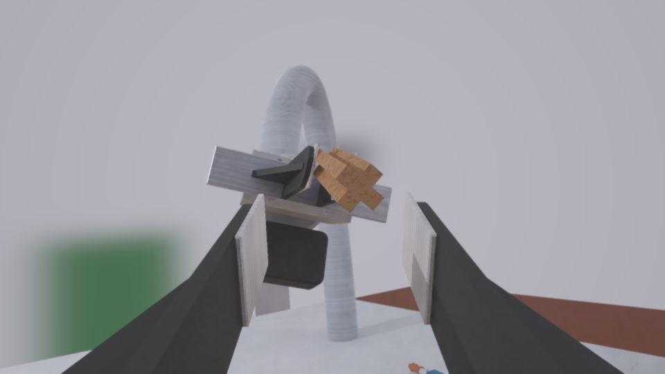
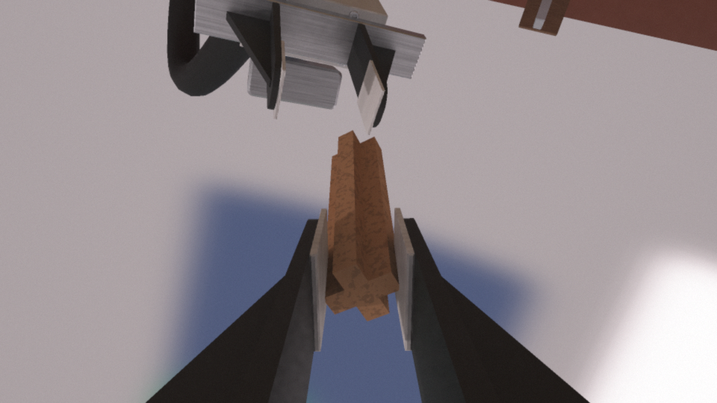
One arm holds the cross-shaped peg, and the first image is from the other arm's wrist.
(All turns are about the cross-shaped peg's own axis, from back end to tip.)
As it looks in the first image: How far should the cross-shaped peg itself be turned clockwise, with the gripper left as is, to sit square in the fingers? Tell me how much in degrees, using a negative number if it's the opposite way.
-26

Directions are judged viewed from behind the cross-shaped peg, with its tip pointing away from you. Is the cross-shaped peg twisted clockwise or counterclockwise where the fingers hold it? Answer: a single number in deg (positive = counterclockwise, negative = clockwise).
26

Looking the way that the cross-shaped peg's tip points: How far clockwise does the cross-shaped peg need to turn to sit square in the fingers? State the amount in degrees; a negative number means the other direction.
26

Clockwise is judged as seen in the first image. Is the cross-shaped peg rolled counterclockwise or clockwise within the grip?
clockwise
